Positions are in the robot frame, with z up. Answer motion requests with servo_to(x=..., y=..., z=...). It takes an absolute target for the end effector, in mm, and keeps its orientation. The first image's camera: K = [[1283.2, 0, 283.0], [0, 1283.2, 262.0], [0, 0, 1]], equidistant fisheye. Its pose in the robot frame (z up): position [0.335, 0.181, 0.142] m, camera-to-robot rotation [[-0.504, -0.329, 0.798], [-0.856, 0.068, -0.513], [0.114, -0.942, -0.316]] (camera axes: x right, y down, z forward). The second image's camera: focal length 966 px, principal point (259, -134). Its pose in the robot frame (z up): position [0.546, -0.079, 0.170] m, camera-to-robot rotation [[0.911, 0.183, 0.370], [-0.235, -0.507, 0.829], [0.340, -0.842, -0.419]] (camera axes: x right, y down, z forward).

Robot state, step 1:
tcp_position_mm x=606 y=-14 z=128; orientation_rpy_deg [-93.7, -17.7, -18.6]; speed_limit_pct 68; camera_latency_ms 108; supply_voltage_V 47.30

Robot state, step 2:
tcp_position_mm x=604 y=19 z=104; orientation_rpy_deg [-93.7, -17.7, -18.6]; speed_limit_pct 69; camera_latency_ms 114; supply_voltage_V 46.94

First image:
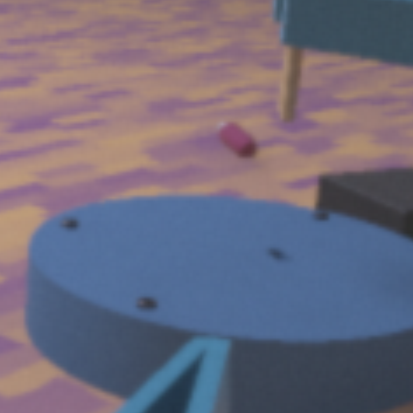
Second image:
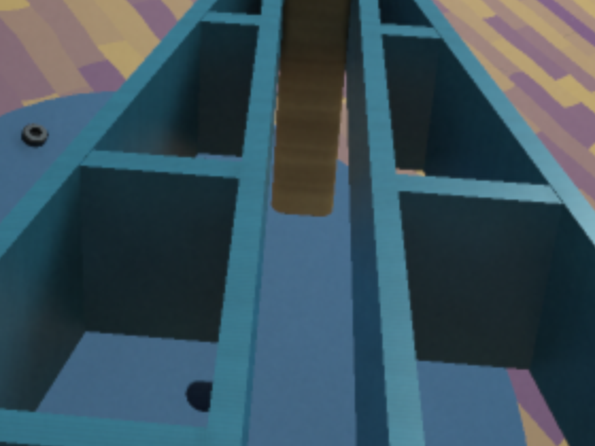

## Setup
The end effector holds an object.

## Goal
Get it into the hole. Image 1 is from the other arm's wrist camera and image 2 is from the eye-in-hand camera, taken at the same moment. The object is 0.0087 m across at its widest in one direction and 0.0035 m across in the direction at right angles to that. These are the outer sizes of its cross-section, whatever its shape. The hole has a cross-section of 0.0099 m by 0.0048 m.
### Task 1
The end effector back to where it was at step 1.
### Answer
servo_to(x=606, y=-14, z=128)
